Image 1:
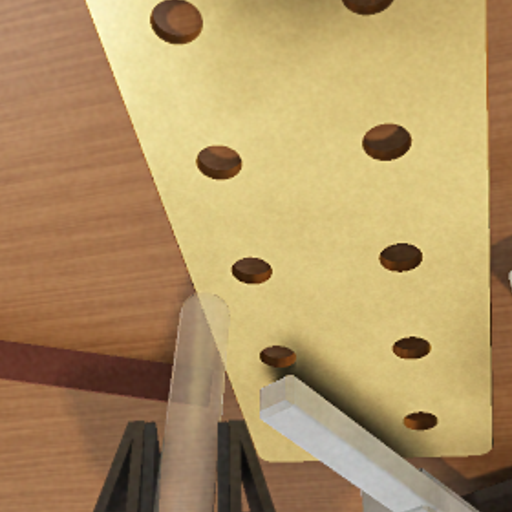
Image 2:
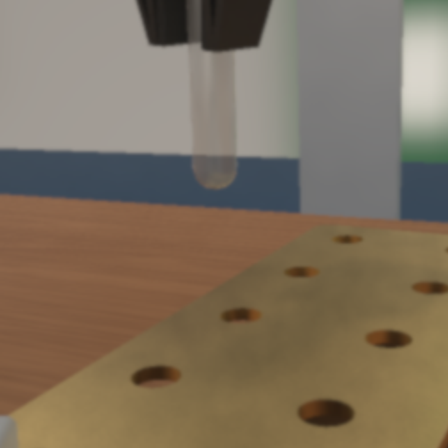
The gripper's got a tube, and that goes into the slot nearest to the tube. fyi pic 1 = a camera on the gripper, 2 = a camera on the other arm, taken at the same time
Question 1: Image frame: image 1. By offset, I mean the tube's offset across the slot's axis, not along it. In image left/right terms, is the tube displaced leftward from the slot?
No
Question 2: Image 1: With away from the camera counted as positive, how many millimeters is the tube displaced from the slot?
6.4 mm
